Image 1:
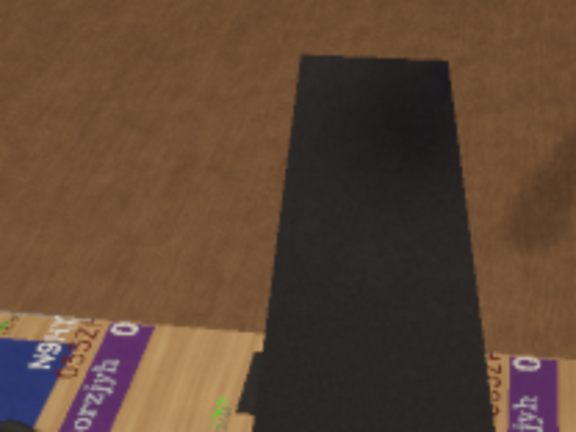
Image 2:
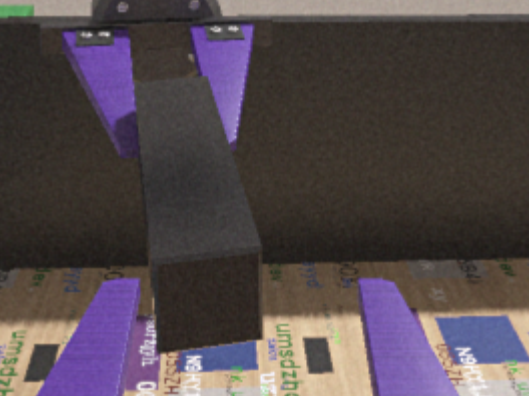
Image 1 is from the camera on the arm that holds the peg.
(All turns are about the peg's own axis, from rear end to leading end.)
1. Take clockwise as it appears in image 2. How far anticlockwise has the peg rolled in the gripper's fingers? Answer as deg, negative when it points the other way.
2
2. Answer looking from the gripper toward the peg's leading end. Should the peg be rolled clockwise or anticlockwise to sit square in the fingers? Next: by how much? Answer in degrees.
anticlockwise, 2 deg
